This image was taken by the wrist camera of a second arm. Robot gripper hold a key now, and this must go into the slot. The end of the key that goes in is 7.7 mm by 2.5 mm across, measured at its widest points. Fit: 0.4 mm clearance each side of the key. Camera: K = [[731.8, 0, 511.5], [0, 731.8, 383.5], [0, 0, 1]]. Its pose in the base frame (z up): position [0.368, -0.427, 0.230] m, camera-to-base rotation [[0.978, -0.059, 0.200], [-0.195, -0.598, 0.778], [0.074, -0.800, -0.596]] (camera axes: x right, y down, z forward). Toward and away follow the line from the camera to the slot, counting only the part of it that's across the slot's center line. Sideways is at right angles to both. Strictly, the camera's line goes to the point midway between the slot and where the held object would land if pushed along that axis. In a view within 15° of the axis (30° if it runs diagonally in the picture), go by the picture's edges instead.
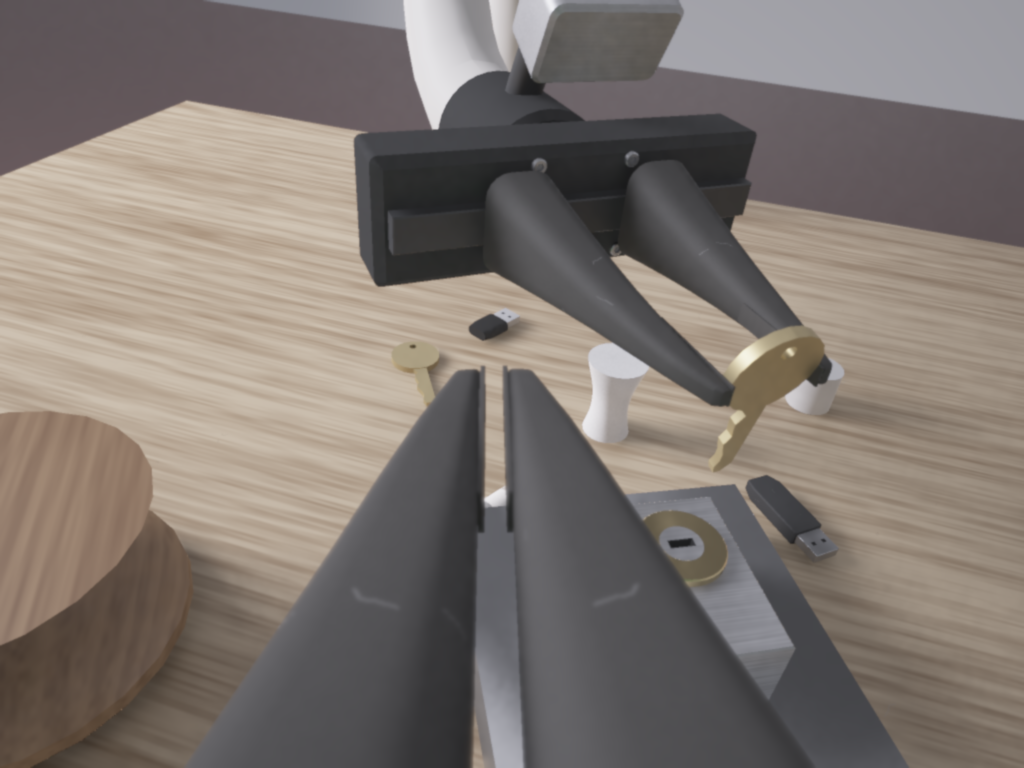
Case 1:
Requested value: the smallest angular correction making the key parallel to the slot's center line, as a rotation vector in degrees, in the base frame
[-13, 0, 0]
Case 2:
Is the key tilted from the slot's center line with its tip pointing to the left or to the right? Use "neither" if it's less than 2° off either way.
Left
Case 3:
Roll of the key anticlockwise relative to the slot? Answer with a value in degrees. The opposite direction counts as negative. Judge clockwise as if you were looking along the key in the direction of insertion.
11
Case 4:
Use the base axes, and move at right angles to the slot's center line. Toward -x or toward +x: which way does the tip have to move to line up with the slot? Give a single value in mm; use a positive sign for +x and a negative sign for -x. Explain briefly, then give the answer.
Move to the right ≈ -2.2 mm, along [0.82, -0.57, 0.00]
Move away from the viewer ≈ 0.5 mm, along [0.57, 0.82, 0.00]
x: -2.2 × 0.82 + 0.5 × 0.57 = -1.5 mm
Answer: -1.5
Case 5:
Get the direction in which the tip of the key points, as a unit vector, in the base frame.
[-0.01, 0.22, -0.97]
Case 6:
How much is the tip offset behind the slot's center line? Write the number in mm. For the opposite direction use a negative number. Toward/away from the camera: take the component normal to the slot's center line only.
-0.5
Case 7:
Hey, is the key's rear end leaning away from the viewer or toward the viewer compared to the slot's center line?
Toward
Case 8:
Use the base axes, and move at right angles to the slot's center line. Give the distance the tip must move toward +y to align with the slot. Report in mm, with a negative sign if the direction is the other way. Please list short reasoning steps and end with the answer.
Move to the right ≈ -2.2 mm, along [0.82, -0.57, 0.00]
Move away from the viewer ≈ 0.5 mm, along [0.57, 0.82, 0.00]
y: -2.2 × -0.57 + 0.5 × 0.82 = 1.7 mm
Answer: 1.7
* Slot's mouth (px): (681, 543)
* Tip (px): (714, 468)
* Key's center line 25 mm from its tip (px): (746, 413)
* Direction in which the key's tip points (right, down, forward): [-0.12, 0.65, 0.75]
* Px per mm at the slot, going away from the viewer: 2.3
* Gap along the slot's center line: 33.1 mm
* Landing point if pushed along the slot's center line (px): (688, 546)
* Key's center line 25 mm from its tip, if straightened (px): (736, 397)
